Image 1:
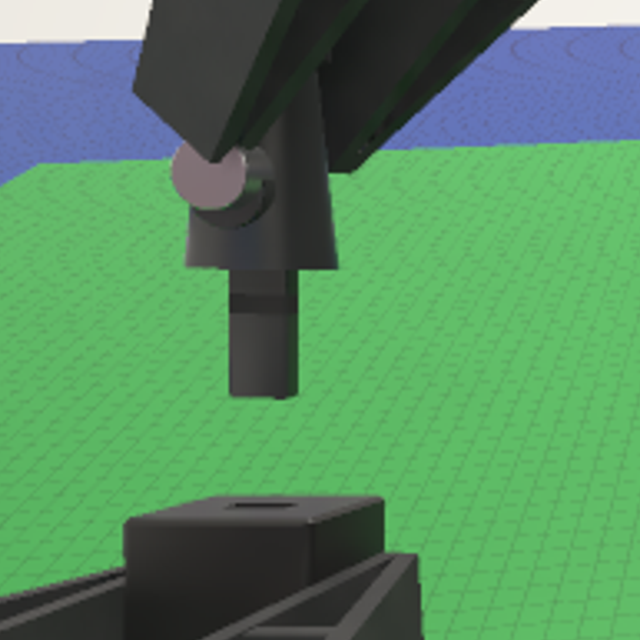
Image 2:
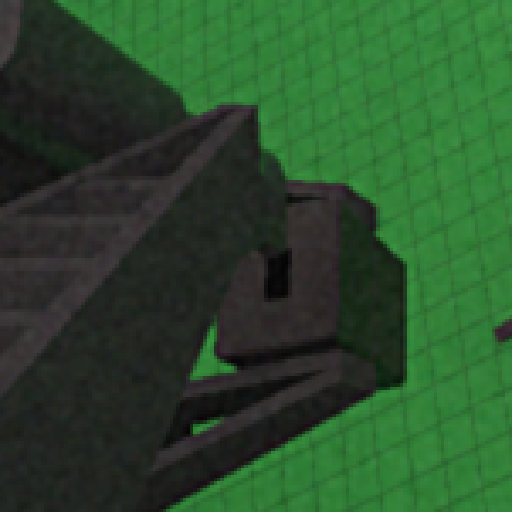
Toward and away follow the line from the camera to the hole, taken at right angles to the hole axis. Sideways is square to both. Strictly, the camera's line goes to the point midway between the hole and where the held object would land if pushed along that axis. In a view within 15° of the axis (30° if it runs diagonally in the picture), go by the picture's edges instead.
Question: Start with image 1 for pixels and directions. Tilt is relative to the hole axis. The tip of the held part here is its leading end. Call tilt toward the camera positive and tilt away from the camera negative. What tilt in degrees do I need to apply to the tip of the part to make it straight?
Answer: +2.7°

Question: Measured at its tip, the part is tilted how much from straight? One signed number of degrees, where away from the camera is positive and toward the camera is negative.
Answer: +2.7°

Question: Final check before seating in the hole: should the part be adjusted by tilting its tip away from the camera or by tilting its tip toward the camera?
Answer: It should be adjusted by tilting its tip 2.7° toward the camera.

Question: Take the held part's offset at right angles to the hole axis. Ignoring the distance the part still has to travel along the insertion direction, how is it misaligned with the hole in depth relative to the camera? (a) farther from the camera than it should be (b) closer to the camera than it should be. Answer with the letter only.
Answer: a

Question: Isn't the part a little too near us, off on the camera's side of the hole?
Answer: No

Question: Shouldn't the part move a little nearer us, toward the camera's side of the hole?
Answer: Yes
